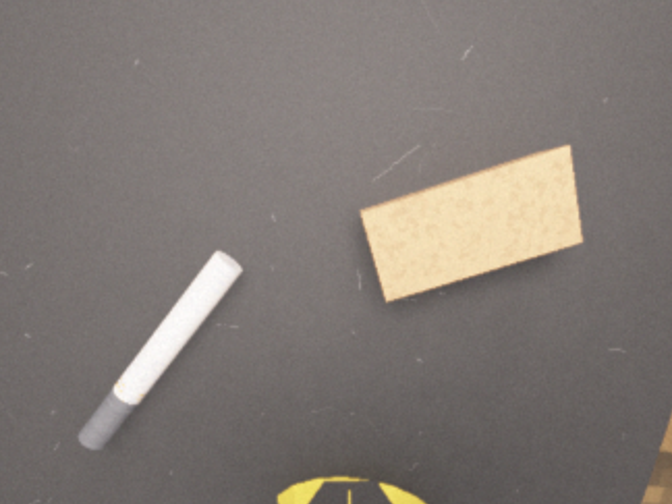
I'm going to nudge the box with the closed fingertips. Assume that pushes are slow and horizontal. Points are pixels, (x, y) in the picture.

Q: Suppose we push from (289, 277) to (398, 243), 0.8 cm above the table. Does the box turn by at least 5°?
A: No.
